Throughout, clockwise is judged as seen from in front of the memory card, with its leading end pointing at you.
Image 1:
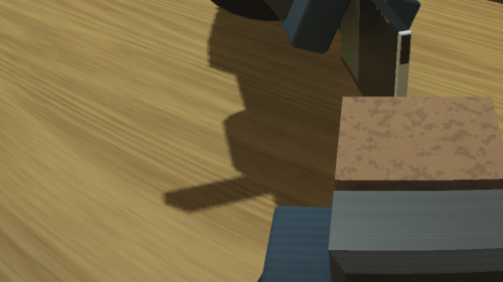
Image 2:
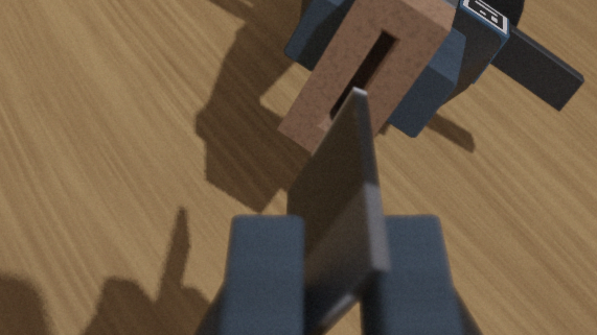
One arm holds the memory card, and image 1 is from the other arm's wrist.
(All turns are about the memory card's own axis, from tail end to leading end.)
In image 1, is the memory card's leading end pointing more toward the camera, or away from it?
Toward
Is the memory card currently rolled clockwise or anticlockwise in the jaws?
Anticlockwise
